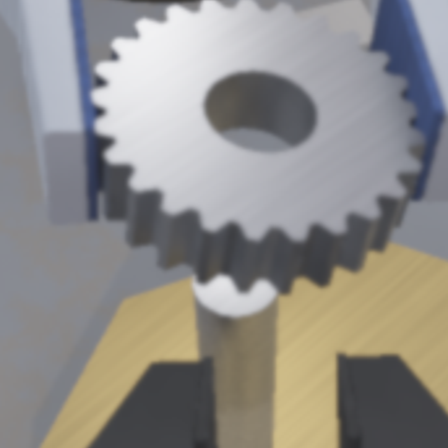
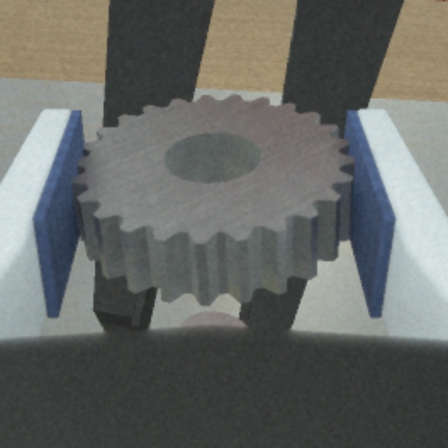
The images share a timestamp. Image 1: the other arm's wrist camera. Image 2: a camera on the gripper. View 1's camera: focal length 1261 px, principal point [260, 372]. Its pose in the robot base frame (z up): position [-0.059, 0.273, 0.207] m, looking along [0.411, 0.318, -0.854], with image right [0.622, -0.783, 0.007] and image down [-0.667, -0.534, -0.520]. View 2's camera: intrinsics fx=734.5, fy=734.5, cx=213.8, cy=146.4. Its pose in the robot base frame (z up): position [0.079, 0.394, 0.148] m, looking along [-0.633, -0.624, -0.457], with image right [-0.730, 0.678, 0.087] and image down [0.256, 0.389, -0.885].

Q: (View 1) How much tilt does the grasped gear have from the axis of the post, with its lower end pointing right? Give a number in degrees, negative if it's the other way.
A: -7
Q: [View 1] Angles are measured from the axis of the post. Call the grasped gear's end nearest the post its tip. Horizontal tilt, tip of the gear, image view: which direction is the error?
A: Left
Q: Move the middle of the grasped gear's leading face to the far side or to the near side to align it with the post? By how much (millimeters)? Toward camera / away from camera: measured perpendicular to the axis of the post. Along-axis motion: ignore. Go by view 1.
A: 0.0 mm
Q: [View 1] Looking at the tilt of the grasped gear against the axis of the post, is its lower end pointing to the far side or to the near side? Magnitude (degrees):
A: 4° to the near side
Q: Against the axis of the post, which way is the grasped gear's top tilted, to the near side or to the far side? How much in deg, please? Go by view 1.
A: 4° to the far side
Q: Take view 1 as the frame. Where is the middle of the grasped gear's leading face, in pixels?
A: [249, 168]
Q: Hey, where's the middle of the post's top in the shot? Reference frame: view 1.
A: [236, 279]
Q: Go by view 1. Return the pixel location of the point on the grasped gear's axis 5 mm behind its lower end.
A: [255, 137]
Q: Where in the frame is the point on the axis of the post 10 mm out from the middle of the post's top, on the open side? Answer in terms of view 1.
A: [235, 232]
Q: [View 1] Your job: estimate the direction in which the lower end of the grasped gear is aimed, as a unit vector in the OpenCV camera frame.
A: [-0.14, 0.57, 0.81]
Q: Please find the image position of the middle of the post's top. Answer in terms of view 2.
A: [214, 336]
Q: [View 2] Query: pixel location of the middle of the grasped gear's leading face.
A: [215, 213]
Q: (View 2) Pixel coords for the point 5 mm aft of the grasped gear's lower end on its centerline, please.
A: [213, 182]
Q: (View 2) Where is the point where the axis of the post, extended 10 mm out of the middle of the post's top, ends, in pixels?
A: [220, 283]
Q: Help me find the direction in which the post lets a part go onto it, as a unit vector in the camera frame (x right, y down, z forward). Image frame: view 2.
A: [-0.09, 0.89, 0.46]
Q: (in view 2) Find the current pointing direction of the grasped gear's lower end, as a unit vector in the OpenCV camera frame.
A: [0.05, 0.87, 0.50]
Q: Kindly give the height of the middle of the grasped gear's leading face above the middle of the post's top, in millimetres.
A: 21.9
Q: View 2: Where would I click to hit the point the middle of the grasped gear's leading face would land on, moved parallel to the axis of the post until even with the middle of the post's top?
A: [203, 334]
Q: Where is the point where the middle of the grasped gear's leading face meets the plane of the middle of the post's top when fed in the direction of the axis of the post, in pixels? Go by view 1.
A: [249, 278]
